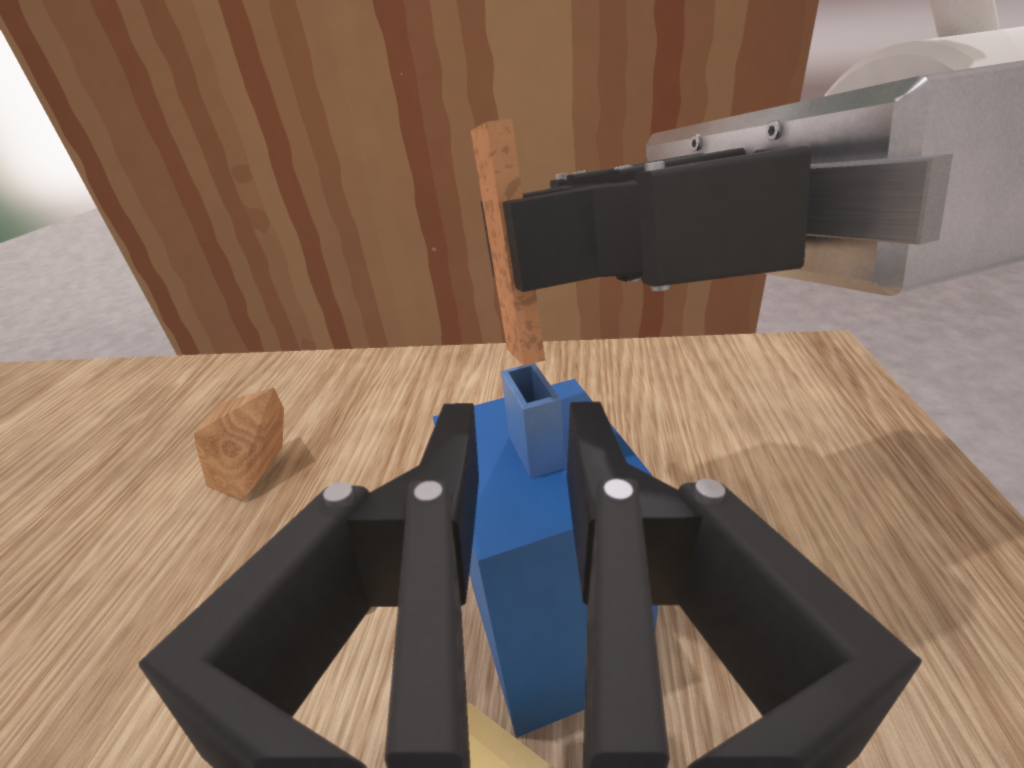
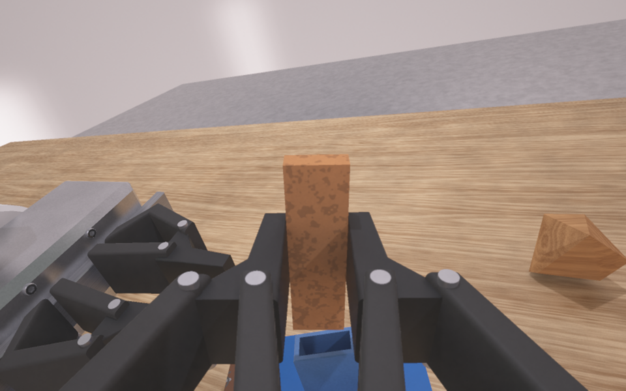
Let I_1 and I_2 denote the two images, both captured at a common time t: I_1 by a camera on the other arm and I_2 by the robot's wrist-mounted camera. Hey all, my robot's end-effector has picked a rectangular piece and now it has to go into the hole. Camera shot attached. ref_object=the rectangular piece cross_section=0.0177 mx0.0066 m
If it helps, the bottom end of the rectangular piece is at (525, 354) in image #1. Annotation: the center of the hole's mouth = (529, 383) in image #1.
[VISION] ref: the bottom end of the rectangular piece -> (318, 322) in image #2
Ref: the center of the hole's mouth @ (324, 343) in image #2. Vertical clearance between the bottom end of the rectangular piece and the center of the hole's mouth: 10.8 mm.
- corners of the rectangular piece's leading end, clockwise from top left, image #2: (293, 315), (342, 315), (344, 329), (293, 330)
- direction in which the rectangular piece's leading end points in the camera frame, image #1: [0.15, 0.91, 0.38]
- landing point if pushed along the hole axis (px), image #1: (528, 383)
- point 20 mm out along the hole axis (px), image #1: (523, 327)
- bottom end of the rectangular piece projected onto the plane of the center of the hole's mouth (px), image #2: (324, 342)
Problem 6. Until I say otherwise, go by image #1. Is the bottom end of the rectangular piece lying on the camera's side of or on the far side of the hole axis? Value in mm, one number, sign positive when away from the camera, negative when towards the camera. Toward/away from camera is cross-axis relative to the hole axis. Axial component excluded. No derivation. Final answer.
0
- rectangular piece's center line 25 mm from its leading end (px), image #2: (317, 268)
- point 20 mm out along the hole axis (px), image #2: (312, 304)
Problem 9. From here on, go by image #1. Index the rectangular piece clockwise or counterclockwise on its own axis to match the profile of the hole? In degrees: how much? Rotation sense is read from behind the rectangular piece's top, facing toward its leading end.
0°
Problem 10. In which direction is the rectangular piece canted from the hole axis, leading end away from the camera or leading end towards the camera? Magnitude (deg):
11° towards
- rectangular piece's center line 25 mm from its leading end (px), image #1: (512, 272)
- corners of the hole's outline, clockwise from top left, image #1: (507, 371), (531, 365), (552, 396), (527, 403)
